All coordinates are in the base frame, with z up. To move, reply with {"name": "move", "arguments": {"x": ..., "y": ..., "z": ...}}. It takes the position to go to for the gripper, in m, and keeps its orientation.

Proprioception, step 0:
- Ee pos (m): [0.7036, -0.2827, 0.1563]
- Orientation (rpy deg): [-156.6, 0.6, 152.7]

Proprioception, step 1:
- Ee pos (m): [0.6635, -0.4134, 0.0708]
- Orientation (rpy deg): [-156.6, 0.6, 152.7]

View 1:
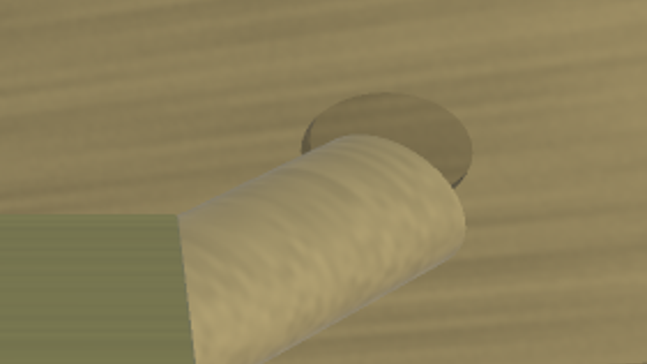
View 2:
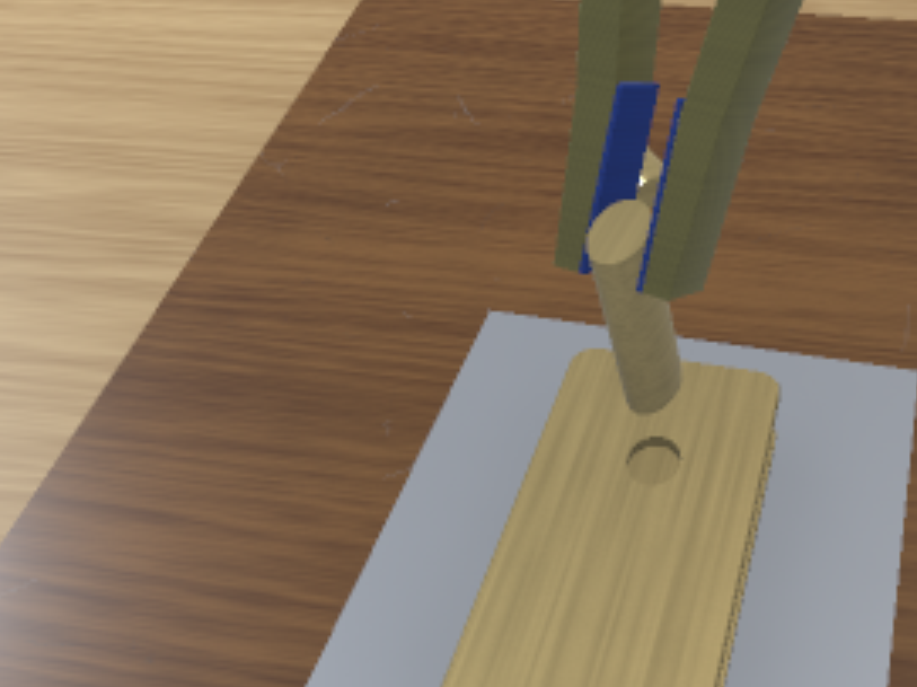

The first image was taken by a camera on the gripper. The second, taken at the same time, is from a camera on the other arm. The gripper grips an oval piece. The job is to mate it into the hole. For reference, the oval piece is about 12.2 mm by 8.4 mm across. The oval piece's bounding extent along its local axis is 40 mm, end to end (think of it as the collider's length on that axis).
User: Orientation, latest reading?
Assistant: [-156.6, 0.6, 152.7]

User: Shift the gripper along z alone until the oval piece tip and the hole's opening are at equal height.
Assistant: {"name": "move", "arguments": {"x": 0.6635, "y": -0.4134, "z": 0.0584}}

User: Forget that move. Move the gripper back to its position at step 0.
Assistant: {"name": "move", "arguments": {"x": 0.7036, "y": -0.2827, "z": 0.1563}}

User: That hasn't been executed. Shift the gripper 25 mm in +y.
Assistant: {"name": "move", "arguments": {"x": 0.6635, "y": -0.3884, "z": 0.0708}}
